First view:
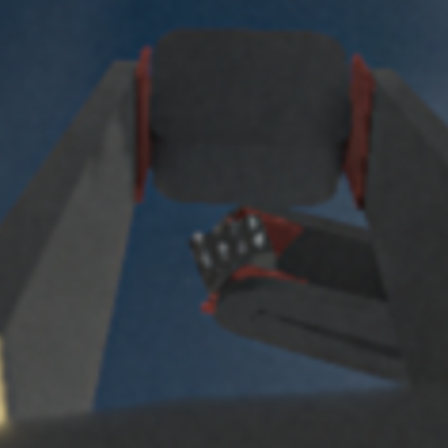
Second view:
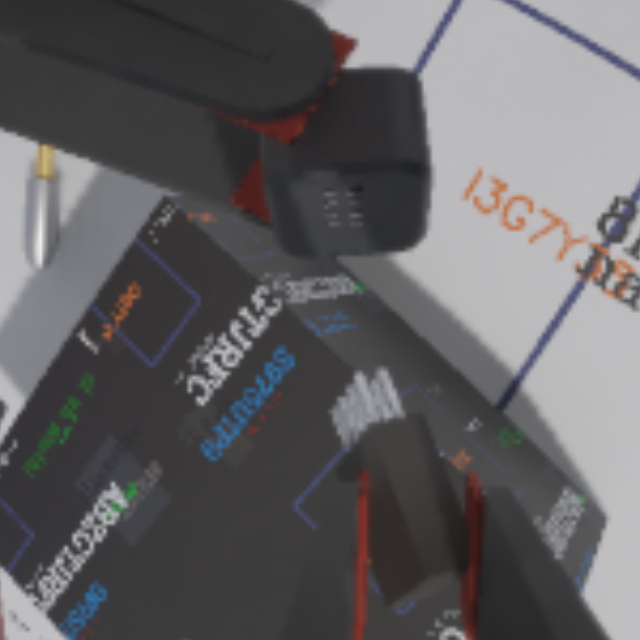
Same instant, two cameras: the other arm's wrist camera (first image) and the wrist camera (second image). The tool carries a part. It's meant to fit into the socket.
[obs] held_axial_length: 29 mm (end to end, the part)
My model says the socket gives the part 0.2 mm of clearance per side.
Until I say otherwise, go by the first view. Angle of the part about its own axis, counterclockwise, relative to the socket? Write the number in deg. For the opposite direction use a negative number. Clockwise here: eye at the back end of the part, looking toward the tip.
-21.0
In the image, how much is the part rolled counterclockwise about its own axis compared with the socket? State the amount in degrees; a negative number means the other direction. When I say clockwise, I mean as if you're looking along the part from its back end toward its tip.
-21.0
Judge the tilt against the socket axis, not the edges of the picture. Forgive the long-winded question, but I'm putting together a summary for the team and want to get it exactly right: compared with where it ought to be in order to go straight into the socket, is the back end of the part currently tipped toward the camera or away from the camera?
Away
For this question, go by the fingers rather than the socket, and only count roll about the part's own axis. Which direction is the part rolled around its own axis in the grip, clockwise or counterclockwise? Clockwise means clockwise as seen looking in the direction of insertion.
clockwise
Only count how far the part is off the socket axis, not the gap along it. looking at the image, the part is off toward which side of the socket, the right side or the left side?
the left side
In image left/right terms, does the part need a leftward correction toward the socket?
No
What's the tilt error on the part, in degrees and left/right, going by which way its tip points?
4.1° left
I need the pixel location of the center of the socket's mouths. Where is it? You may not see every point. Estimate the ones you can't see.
(271, 155)
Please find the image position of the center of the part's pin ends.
(228, 235)
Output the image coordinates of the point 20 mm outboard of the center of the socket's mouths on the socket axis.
(262, 222)
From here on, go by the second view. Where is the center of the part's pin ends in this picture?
(357, 390)
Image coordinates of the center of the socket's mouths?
(343, 207)
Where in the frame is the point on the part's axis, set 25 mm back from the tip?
(422, 559)
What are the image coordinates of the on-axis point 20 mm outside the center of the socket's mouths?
(352, 343)
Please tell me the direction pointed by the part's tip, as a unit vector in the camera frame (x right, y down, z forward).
[-0.31, -0.90, 0.30]
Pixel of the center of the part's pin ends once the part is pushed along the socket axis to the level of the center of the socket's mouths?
(346, 225)
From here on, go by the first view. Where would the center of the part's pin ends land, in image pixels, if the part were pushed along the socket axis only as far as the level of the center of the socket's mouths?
(233, 153)
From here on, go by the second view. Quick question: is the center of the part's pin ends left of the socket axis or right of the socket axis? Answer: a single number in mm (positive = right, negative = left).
0
